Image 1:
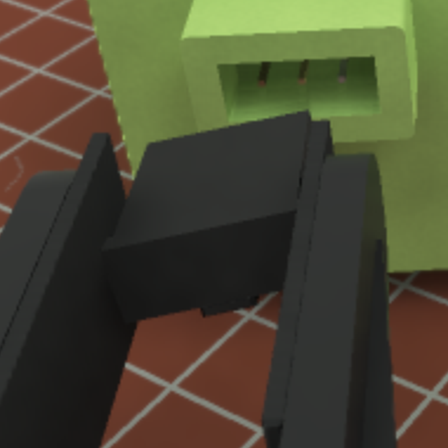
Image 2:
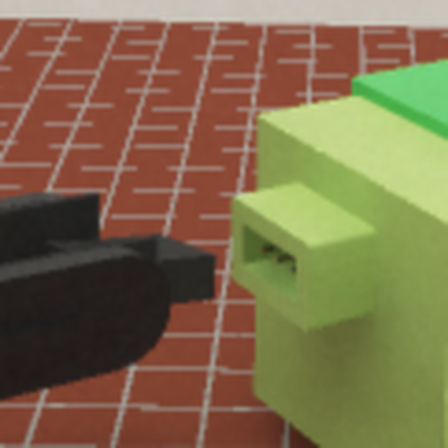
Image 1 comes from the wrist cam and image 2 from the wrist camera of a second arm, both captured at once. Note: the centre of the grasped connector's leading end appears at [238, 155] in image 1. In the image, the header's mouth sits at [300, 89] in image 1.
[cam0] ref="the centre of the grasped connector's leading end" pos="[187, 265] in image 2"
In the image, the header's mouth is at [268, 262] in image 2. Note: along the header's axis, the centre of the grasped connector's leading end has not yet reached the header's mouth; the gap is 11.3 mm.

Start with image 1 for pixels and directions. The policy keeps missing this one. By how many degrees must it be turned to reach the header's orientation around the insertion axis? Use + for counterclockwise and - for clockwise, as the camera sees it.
-8°
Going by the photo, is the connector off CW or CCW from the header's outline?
It's off 8° CCW.
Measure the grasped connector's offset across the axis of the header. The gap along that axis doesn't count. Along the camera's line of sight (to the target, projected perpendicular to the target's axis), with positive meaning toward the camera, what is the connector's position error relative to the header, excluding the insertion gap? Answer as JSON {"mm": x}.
{"mm": -1.3}
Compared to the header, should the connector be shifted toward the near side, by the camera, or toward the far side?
Toward the near side, 1.3 mm.
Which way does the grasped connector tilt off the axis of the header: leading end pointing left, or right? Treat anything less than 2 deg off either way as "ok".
ok
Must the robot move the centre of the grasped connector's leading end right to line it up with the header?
Yes
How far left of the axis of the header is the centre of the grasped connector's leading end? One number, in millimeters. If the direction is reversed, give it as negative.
4.6
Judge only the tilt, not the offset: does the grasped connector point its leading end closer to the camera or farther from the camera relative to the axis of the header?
Farther
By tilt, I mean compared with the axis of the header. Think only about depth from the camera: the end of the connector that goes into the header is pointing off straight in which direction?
Away from the camera
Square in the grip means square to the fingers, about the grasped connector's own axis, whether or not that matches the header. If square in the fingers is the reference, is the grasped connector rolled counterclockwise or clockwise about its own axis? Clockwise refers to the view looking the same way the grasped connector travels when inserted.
Counterclockwise
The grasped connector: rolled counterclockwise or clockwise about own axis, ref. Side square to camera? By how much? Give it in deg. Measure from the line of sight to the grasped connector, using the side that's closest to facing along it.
27 deg counterclockwise
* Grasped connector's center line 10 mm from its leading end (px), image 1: [226, 207]
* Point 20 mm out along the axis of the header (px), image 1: [278, 210]
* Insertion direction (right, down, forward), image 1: [-0.05, -0.57, 0.82]
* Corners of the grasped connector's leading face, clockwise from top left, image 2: [161, 233], [217, 254], [215, 299], [158, 276]
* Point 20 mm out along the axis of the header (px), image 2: [150, 290]
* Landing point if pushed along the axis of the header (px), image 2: [252, 250]
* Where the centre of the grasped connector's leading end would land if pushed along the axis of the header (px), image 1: [253, 90]
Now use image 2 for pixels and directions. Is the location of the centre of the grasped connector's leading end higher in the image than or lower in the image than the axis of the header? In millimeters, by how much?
2.3 mm higher
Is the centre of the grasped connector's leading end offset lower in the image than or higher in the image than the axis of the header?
Higher
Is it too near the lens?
No
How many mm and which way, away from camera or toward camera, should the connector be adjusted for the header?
4.2 mm toward the camera.
